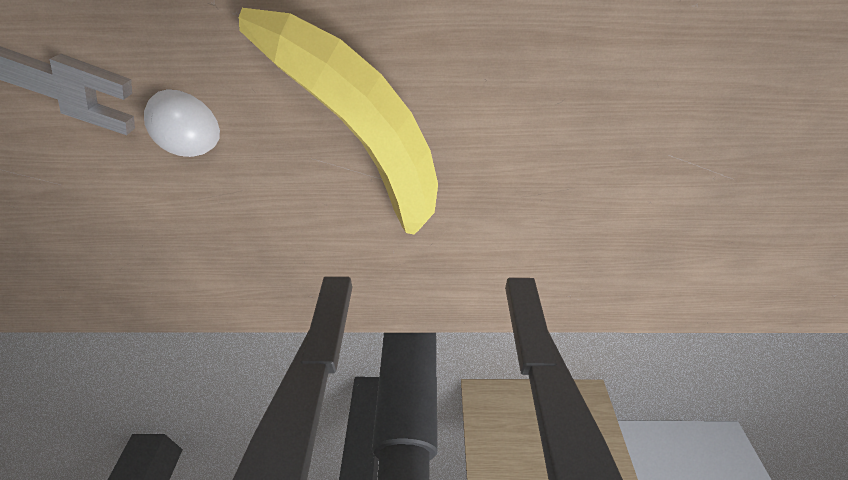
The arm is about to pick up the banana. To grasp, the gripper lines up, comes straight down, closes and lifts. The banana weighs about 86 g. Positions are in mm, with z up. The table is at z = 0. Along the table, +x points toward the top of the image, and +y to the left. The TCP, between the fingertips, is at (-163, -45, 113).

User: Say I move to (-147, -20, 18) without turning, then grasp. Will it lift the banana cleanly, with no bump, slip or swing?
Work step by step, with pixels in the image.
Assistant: Open fingertips: (328, 128) and (438, 128)
Their height above the table: 18 mm
Way in: clear.
The fingers overlap it by 11 mm from their tips.
They meet a corner or a slope.
That's too steep for friction to hold.
Answer: No

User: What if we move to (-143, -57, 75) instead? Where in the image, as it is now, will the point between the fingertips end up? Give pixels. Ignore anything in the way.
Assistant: (456, 183)

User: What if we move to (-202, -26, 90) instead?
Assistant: (388, 299)

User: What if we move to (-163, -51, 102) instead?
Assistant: (442, 263)

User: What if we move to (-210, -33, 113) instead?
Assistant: (402, 347)
